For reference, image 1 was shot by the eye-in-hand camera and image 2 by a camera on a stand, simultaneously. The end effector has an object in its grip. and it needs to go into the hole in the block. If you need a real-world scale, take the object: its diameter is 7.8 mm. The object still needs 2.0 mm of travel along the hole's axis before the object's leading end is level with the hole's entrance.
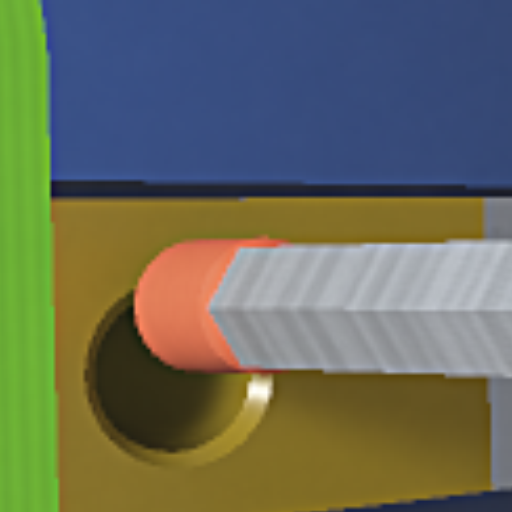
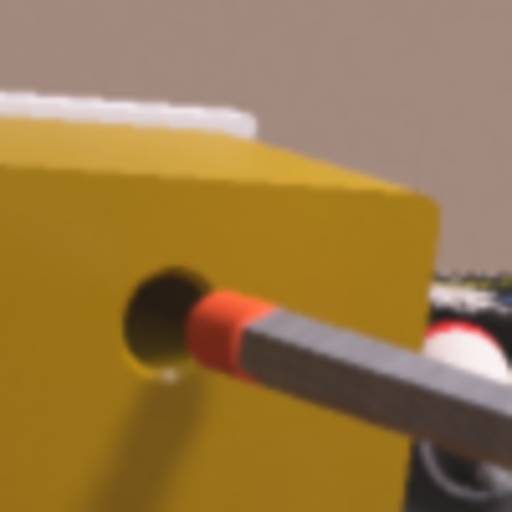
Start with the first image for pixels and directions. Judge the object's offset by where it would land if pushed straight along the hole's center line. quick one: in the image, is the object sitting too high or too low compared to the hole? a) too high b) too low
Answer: a
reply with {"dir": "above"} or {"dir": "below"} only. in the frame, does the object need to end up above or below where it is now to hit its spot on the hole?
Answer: {"dir": "below"}
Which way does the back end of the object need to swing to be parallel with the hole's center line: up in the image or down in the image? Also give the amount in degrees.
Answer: 0°
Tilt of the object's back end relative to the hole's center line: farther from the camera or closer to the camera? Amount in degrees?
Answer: 1° closer
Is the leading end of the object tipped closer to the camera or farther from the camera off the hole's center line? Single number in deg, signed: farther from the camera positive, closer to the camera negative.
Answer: 1
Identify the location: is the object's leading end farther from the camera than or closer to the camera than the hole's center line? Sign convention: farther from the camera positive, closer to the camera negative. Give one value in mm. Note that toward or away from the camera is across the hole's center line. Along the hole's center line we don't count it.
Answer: -0.2
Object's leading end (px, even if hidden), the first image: [193, 306]
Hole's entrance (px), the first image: [180, 372]
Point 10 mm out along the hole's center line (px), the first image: [258, 374]
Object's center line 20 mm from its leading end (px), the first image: [350, 306]
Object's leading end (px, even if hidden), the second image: [216, 329]
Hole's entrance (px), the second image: [170, 324]
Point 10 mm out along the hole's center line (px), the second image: [221, 343]
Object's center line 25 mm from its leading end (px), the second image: [346, 373]
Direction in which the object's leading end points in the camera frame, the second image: [-0.59, -0.15, 0.80]
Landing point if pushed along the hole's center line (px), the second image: [205, 325]
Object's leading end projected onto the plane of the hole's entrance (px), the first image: [178, 306]
